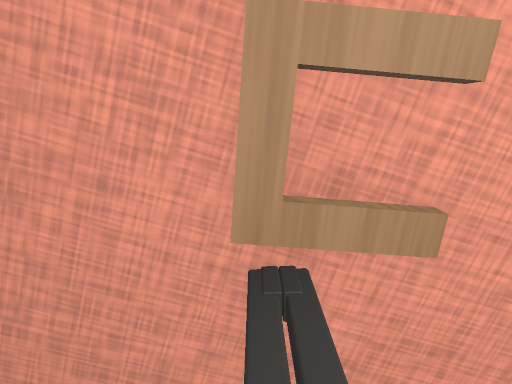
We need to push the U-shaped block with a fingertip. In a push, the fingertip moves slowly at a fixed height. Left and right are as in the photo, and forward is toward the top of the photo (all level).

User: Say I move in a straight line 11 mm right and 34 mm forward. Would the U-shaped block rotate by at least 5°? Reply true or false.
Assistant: false
